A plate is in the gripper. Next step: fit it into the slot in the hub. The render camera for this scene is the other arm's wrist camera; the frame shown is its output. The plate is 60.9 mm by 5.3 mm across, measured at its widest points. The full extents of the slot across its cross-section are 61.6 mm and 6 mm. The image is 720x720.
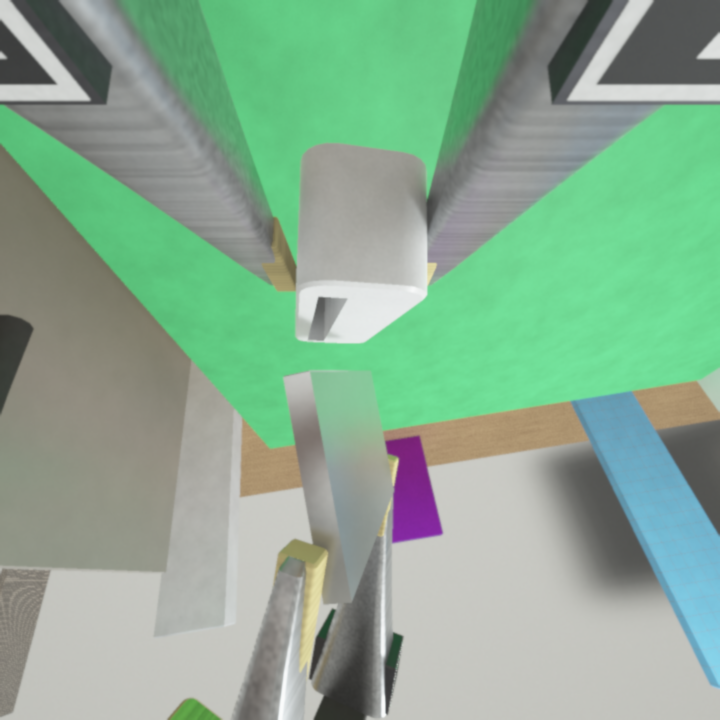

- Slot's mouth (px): (321, 325)
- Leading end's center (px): (340, 372)
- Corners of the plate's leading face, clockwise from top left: (282, 375), (309, 370), (370, 370), (356, 373)
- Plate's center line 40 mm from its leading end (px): (368, 524)
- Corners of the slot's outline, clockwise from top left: (318, 296), (348, 298), (323, 341), (307, 340)
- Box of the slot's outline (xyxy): [307, 296, 348, 341]
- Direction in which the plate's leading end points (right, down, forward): [-0.19, -0.98, 0.07]
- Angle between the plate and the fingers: 21°
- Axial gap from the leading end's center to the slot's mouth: 13.5 mm
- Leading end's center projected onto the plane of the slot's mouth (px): (341, 322)
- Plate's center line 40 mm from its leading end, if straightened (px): (336, 528)

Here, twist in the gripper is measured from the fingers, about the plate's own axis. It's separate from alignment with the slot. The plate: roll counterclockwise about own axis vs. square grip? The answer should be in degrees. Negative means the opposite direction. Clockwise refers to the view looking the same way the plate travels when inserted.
-4

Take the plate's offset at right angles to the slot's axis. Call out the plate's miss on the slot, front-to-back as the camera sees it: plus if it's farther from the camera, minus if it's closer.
-5.2 mm

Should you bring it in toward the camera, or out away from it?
Out away from it

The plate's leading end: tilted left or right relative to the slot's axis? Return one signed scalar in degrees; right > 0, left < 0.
-12

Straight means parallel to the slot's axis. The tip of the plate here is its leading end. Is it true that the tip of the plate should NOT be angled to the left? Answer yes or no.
yes

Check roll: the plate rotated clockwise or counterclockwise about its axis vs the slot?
Counterclockwise
